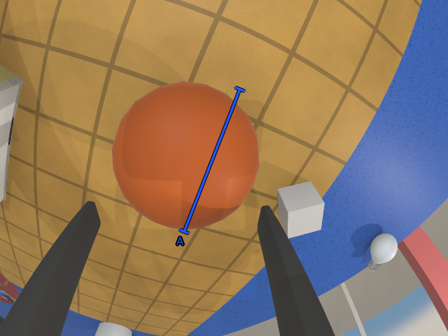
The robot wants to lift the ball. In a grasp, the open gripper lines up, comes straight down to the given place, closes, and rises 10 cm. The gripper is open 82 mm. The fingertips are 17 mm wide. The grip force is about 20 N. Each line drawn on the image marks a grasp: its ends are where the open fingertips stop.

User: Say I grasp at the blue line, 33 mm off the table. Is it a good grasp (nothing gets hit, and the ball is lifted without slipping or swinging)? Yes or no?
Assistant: Yes
